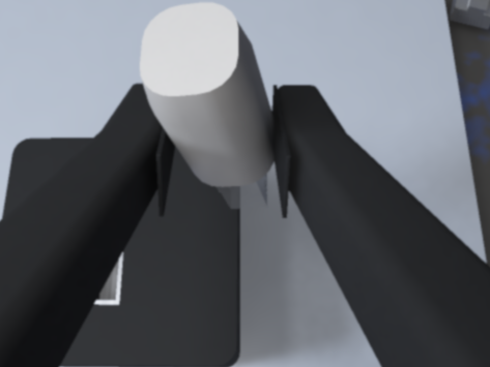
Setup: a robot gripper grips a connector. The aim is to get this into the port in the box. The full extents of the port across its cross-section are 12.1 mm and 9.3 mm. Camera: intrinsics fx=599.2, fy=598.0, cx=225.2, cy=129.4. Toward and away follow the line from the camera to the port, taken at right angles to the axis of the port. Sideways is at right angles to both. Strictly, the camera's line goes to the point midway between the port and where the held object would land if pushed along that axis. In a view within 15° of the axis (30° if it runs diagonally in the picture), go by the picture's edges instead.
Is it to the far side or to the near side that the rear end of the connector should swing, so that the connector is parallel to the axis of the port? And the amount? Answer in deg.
8° to the near side
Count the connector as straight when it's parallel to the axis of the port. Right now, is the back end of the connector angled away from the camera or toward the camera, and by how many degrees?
Away from the camera, 8 degrees
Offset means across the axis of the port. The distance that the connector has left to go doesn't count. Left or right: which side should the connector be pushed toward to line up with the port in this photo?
left
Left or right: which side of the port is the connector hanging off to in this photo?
right
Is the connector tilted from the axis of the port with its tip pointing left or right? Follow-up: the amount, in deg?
6° right
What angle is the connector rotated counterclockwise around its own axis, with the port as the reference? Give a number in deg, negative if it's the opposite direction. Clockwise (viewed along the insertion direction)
0
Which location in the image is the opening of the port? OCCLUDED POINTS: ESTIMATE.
[100, 269]
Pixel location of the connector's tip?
[249, 178]
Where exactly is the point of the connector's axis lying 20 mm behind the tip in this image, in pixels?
[226, 129]
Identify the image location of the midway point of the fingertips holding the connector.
[224, 110]
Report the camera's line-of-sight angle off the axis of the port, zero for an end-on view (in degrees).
18
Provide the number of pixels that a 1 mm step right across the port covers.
5.2
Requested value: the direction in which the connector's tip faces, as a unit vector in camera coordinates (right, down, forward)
[0.21, 0.44, 0.87]
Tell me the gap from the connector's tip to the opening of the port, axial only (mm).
16.2
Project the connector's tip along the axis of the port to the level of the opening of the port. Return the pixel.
[250, 203]
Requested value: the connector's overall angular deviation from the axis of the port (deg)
10
